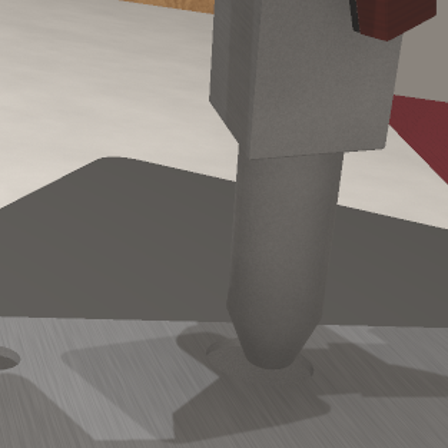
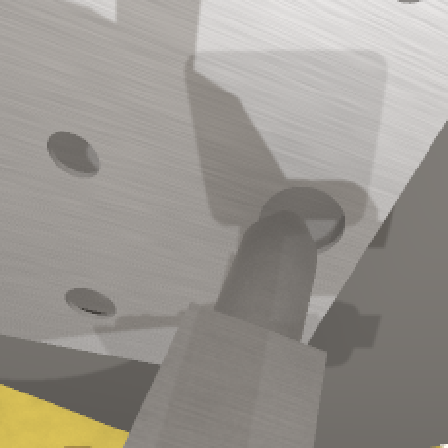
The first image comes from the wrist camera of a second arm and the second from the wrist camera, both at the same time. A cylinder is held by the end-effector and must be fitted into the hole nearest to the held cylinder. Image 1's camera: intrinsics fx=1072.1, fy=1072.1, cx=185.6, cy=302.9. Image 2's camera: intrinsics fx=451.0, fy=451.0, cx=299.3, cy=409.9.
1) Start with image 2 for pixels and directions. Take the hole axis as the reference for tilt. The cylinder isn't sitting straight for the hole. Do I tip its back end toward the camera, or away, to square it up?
Away
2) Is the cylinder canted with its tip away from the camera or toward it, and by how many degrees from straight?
Tip away from the camera, 12°
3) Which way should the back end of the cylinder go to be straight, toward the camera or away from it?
Away from the camera, by 12°.
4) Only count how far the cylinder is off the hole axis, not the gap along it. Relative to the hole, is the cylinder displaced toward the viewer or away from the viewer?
Toward the viewer
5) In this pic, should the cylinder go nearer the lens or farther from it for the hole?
Farther
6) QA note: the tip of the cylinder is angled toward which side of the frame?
Right
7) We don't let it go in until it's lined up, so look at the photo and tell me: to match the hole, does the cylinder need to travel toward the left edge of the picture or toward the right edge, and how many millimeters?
Toward the right edge, 5 mm
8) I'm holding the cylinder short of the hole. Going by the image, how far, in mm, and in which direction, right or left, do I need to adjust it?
5 mm, right
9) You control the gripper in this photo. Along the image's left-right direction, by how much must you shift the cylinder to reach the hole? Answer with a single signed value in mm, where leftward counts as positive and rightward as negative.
-5 mm
